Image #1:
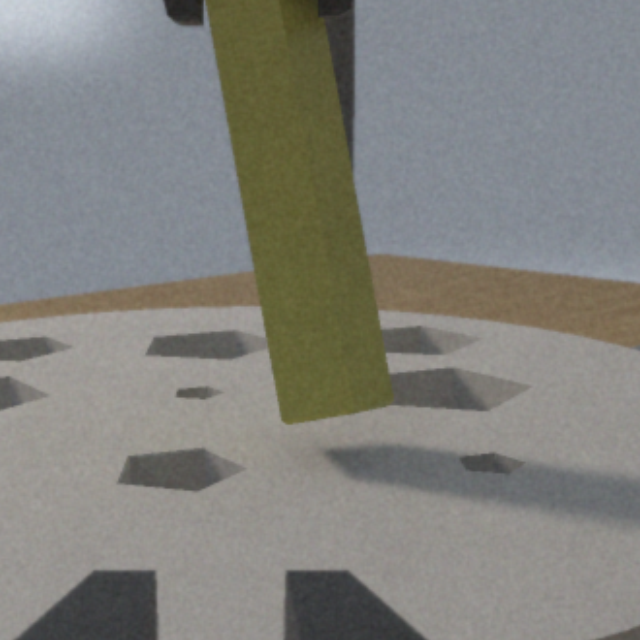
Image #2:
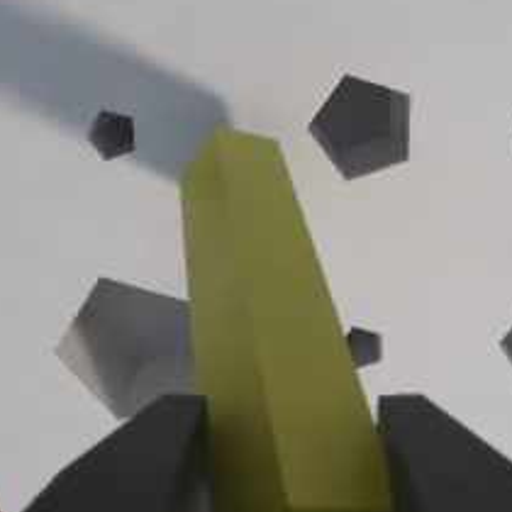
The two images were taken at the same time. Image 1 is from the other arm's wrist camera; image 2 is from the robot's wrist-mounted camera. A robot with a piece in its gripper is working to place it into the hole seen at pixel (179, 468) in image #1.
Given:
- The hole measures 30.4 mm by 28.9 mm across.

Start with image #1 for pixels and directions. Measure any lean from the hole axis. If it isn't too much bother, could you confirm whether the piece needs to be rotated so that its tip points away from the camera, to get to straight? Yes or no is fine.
Yes

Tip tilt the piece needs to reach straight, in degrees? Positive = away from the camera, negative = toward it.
+15°

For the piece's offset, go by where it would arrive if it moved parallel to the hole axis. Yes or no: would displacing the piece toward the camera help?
Yes

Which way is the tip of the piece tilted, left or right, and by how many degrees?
Right, 9 degrees

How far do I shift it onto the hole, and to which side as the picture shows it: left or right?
36 mm to the left
